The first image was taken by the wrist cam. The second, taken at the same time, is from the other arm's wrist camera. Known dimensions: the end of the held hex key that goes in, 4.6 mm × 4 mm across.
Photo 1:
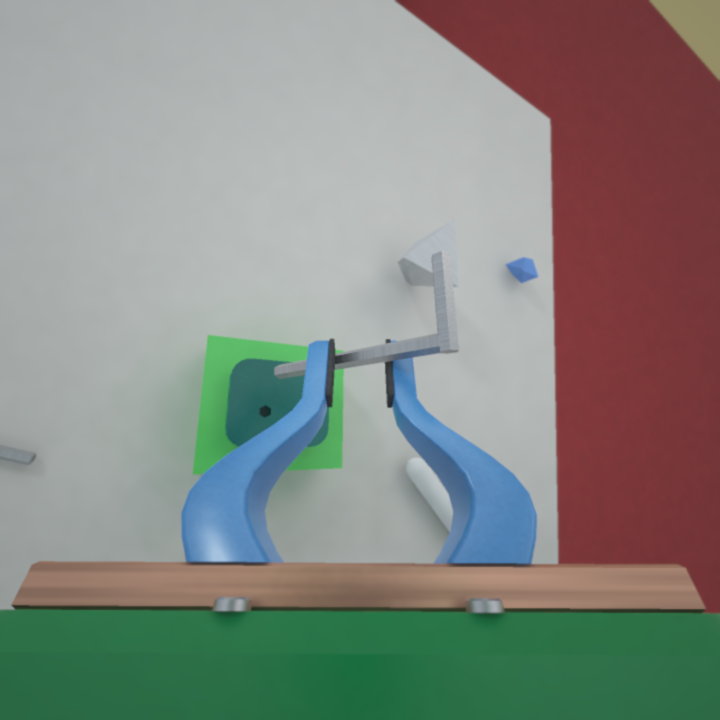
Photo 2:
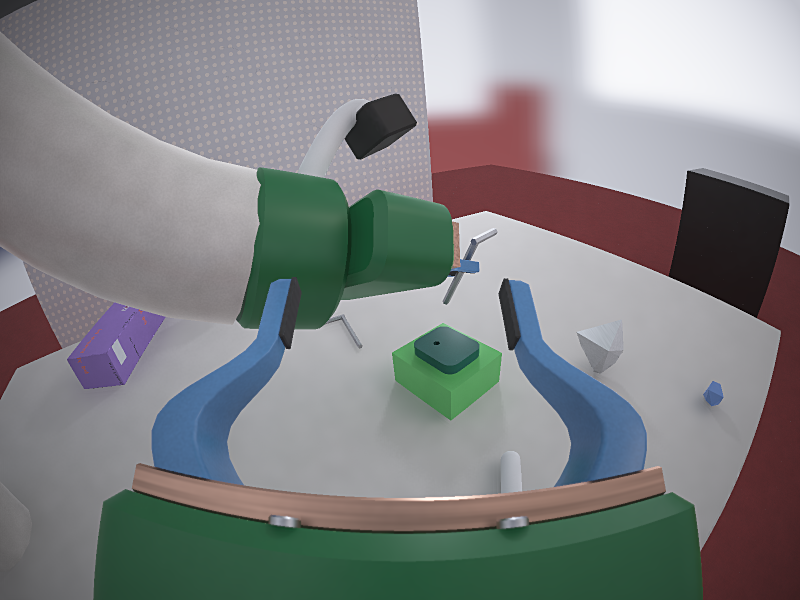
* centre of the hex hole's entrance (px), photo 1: (265, 411)
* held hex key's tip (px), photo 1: (278, 372)
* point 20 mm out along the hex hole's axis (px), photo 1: (275, 408)
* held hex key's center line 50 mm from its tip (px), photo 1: (415, 347)
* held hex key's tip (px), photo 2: (445, 302)
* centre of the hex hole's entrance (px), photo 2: (436, 343)
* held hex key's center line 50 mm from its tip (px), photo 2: (471, 250)
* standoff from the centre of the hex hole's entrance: 29 mm
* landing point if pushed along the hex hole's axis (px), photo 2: (446, 336)
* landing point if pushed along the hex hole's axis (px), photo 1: (264, 383)

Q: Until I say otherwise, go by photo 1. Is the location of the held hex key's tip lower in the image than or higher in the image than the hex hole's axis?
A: higher

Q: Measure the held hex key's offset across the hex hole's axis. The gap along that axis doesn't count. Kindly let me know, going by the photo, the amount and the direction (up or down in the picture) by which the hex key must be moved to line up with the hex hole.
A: Down, 11 mm

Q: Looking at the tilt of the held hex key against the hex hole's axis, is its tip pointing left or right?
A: left

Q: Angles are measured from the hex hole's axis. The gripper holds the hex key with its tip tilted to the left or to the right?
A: The tip is tilted to the left.
